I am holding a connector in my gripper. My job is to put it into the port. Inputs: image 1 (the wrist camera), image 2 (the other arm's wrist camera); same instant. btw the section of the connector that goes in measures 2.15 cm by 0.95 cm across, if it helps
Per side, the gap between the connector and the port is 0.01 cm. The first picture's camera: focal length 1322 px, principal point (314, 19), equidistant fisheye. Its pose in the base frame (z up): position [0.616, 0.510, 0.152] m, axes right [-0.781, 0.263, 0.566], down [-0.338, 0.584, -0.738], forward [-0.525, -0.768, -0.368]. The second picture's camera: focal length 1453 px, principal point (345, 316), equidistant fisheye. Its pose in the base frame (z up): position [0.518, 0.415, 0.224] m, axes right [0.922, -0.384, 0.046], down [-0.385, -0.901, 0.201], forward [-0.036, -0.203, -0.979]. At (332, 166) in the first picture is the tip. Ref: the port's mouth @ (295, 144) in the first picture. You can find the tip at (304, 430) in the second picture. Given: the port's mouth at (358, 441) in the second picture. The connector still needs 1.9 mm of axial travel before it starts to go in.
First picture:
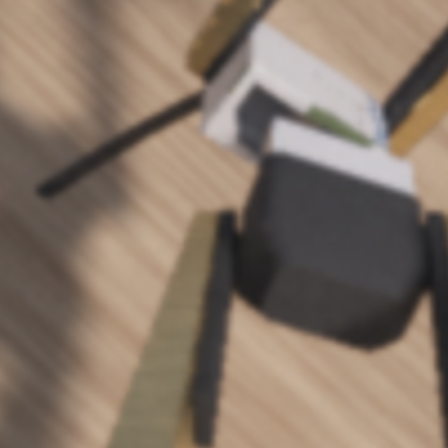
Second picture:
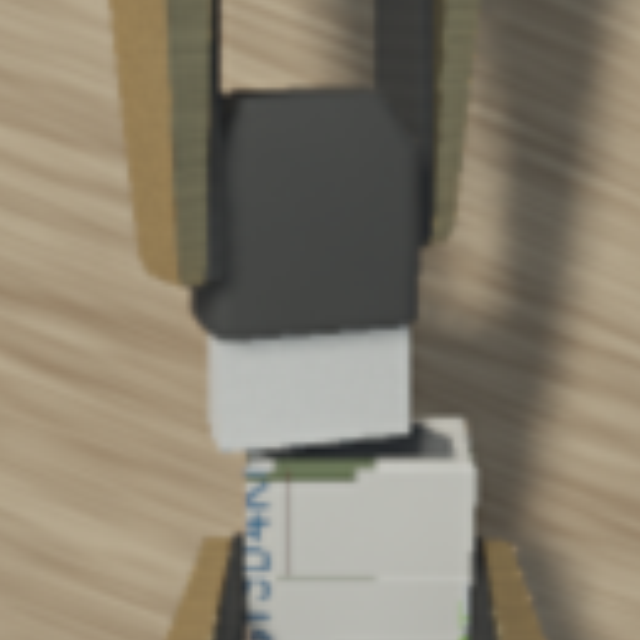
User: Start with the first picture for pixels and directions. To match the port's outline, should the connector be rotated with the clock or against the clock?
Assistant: with

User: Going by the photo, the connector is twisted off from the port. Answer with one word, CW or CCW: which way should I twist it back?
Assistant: CW

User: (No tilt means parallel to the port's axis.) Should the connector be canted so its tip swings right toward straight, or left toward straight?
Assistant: Left

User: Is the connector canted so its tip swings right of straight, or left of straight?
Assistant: Right

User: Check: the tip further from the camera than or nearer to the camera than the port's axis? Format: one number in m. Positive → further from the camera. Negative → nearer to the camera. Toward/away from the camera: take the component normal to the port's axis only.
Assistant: 0.0033

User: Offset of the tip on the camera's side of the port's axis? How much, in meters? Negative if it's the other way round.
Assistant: -0.0033

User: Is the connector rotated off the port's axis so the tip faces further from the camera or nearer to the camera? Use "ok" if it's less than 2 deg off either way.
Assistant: Nearer

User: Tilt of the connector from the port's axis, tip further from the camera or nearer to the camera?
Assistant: Nearer
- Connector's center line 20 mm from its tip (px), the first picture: (331, 234)
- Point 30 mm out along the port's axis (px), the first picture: (299, 232)
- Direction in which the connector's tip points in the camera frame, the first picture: [0.02, -0.36, 0.93]
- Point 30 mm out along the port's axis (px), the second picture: (361, 189)
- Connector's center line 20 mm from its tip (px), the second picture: (303, 258)
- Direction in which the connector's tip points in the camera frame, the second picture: [0.00, 0.96, 0.26]
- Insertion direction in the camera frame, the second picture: [-0.01, 0.94, 0.35]
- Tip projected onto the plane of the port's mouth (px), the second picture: (305, 444)
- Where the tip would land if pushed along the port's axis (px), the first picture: (331, 162)

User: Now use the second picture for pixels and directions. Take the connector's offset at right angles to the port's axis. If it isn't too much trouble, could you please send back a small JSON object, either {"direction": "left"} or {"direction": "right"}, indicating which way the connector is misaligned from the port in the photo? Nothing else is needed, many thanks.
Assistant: {"direction": "left"}

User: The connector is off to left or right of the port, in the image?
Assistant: Left
